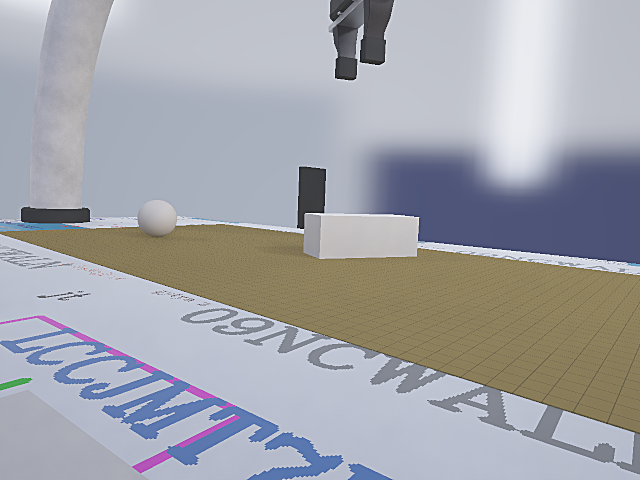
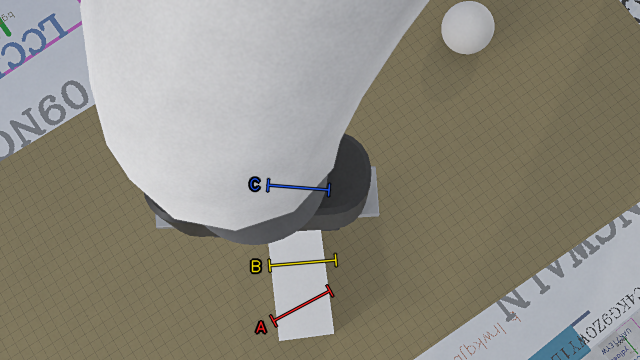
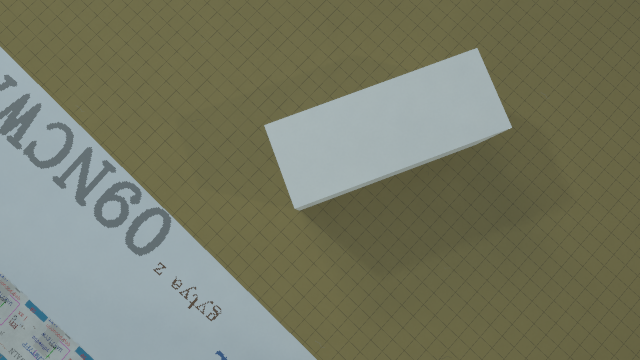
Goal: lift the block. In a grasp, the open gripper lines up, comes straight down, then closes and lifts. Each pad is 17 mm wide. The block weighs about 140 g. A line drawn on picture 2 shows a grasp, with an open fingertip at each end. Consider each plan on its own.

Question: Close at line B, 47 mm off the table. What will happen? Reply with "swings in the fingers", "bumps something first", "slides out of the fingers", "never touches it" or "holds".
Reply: never touches it

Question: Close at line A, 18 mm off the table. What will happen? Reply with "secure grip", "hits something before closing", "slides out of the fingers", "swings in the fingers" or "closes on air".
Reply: hits something before closing
